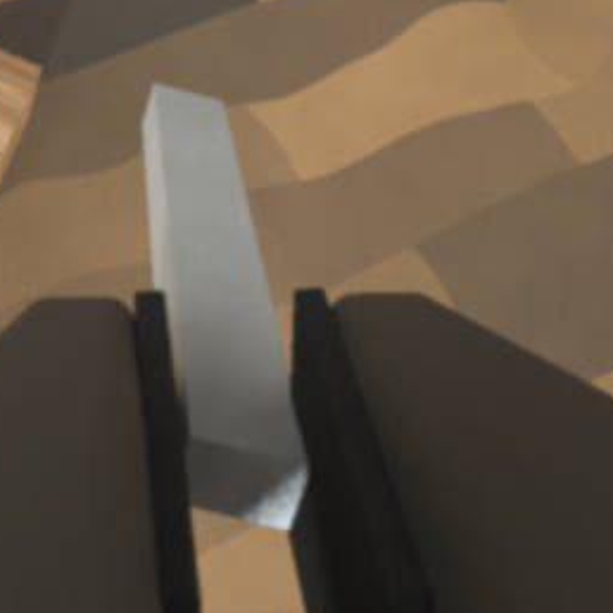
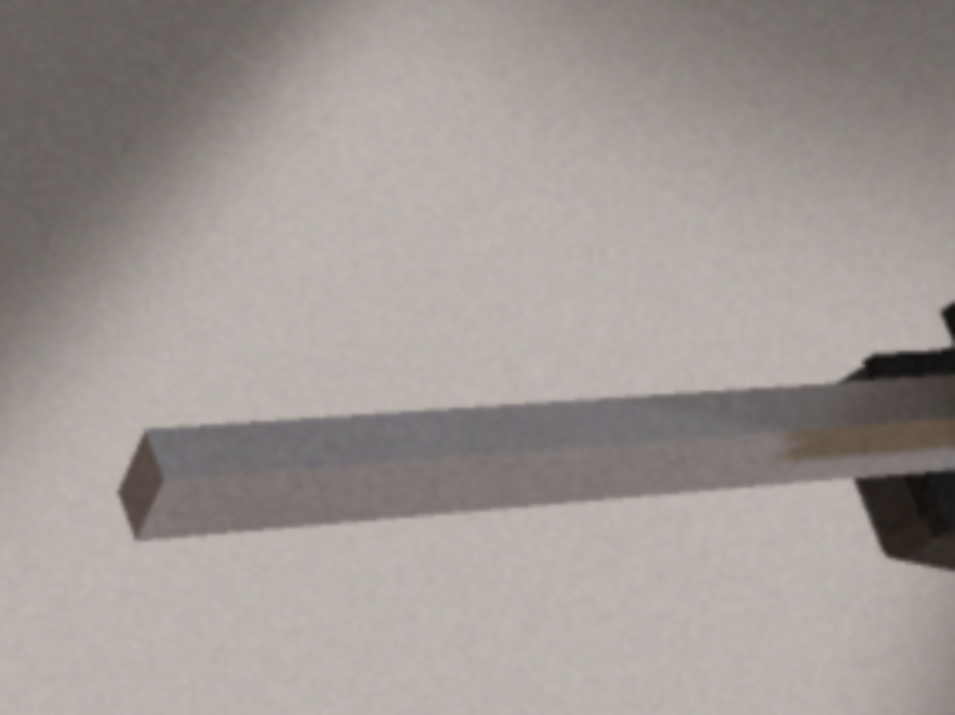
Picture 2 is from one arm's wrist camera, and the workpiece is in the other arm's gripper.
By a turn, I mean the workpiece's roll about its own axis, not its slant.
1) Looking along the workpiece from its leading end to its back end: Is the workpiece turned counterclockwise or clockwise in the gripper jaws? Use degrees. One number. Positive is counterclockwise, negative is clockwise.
15
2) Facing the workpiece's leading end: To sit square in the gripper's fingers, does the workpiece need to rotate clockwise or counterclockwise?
clockwise
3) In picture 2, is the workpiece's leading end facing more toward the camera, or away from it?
toward
